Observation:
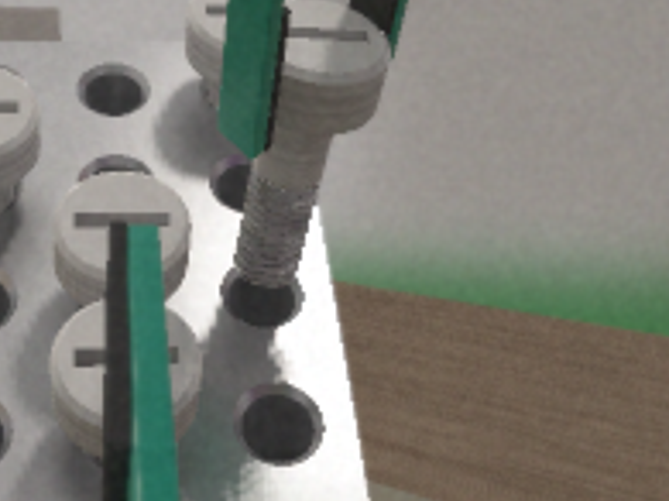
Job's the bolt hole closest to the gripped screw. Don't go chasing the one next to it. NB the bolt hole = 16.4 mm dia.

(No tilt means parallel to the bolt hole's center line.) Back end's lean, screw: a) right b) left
a
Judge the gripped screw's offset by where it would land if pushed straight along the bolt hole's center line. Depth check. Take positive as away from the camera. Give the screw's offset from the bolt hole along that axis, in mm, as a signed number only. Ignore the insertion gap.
+2
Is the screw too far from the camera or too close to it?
Too far from the camera, by 2 mm.
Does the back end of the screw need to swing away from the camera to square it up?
No
